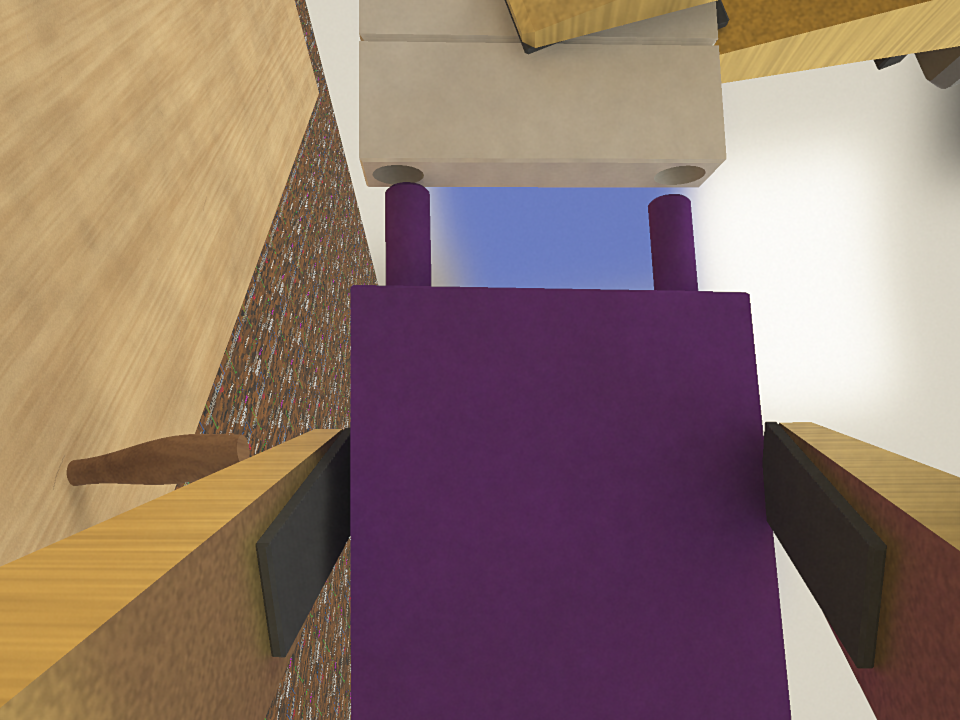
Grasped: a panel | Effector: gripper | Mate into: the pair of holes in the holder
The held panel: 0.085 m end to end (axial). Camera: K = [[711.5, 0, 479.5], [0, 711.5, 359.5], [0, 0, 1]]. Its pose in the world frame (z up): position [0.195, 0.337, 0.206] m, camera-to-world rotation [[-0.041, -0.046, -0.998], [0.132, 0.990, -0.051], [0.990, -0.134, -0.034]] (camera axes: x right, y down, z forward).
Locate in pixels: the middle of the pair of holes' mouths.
[540, 175]
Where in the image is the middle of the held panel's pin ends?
[542, 195]
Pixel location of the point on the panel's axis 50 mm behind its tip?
[559, 547]
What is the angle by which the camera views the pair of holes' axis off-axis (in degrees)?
68.2 deg
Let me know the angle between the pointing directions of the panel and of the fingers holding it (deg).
65.4 deg
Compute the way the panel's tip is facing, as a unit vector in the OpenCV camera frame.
[-0.03, -0.99, 0.17]
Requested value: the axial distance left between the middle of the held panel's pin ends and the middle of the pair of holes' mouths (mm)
1.0 mm
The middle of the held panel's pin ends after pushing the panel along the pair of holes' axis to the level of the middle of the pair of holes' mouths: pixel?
[542, 188]
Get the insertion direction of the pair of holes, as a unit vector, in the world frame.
[-0.08, -0.99, 0.11]
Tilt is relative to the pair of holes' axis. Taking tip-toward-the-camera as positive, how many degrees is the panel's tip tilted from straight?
-2.2 degrees
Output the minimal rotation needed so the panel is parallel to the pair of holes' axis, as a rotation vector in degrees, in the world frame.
[-1, 0, 2]
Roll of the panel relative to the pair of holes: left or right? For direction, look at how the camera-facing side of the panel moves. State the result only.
right
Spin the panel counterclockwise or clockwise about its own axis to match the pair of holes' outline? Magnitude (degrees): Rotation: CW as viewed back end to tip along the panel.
counterclockwise, 6.9 deg
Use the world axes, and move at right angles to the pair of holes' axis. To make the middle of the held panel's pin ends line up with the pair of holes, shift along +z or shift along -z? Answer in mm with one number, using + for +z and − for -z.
-0.4
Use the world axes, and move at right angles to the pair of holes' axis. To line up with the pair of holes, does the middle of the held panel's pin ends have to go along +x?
yes
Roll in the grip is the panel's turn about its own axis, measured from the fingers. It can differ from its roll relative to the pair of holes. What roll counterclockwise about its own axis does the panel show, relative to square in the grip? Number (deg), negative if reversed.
-16.1
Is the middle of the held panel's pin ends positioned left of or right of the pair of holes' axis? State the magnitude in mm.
right, 0.2 mm
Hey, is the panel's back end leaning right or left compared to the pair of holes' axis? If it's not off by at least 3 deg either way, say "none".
none
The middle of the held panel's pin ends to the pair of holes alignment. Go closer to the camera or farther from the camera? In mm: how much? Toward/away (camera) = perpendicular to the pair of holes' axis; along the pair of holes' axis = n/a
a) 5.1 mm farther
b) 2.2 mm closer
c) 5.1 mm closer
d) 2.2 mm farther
c
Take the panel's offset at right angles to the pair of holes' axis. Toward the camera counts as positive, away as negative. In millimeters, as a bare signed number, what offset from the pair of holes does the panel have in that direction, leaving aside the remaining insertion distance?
-5.1
